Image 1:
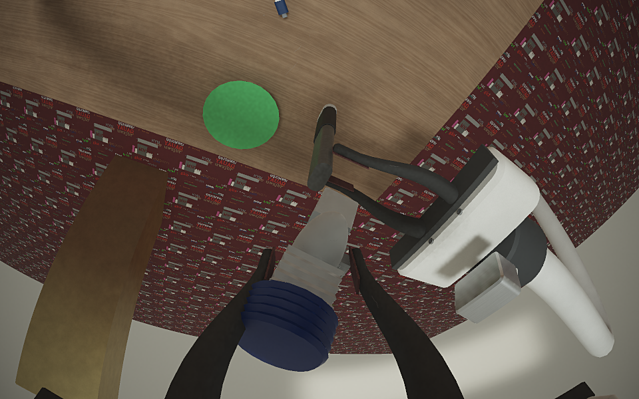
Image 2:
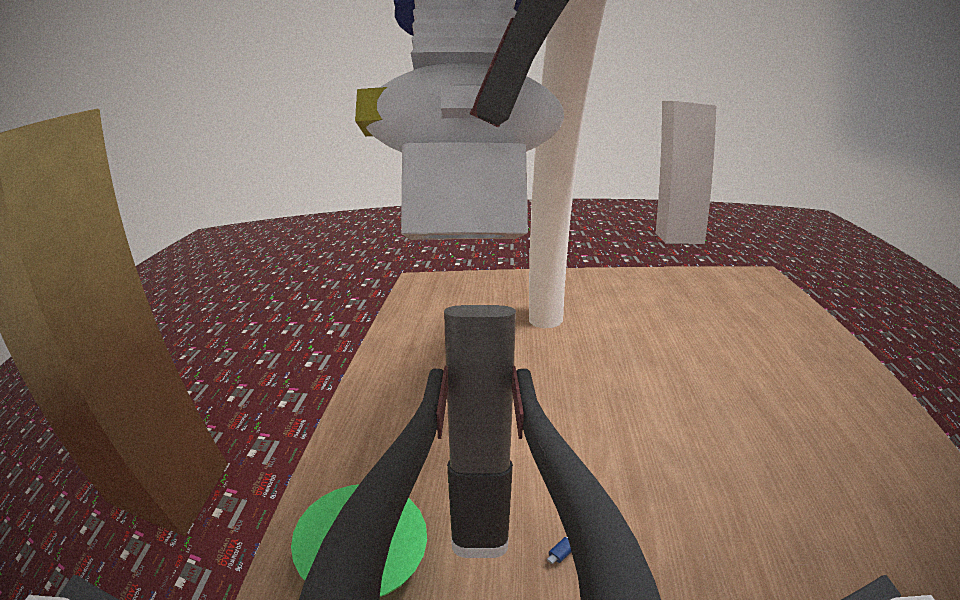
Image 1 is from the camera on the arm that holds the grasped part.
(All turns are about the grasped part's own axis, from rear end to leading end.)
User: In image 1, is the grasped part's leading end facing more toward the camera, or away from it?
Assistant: away
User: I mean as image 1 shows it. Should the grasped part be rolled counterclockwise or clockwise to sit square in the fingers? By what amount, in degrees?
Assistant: counterclockwise, 21.2 degrees
